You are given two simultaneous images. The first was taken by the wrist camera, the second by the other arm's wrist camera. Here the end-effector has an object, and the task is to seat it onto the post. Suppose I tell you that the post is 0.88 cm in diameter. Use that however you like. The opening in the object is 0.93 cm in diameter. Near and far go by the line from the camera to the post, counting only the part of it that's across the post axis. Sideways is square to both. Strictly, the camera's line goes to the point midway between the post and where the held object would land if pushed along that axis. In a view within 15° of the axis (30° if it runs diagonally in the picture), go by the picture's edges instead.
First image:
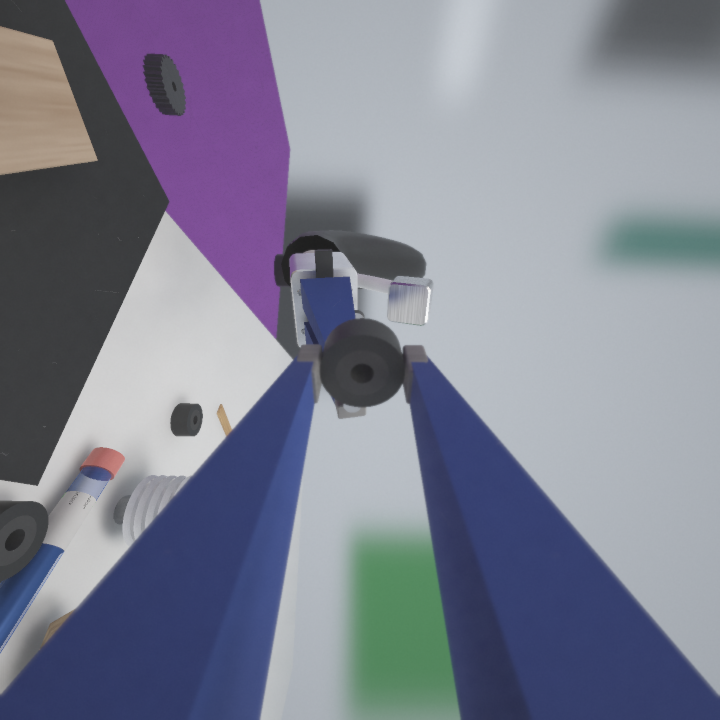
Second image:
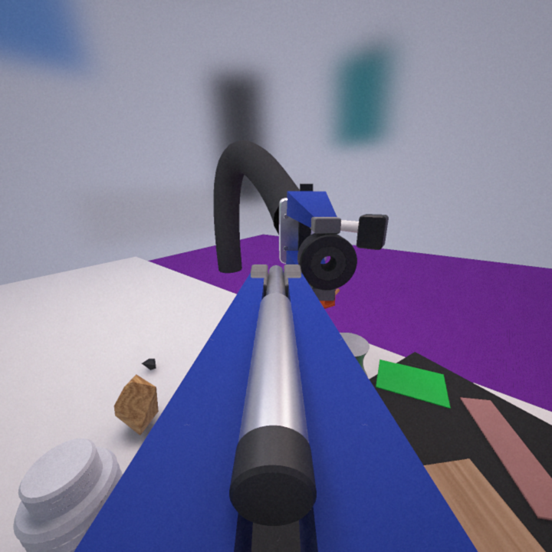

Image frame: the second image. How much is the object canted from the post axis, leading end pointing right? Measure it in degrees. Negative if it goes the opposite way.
0.0
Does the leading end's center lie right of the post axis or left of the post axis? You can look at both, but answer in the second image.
right
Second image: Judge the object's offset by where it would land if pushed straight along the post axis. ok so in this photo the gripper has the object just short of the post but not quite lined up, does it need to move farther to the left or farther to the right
farther to the left
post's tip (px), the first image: (352, 405)
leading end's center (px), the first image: (362, 353)
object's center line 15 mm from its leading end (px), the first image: (362, 371)
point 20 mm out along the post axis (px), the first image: (350, 434)
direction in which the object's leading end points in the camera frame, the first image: [0.01, -0.50, 0.86]
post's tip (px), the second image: (276, 272)
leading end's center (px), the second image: (328, 263)
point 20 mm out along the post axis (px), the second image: (276, 263)
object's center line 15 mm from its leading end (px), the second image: (323, 257)
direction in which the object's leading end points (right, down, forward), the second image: [0.00, 0.31, -0.95]
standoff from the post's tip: 2 mm
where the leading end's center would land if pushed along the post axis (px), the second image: (329, 264)
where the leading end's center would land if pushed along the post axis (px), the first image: (362, 351)
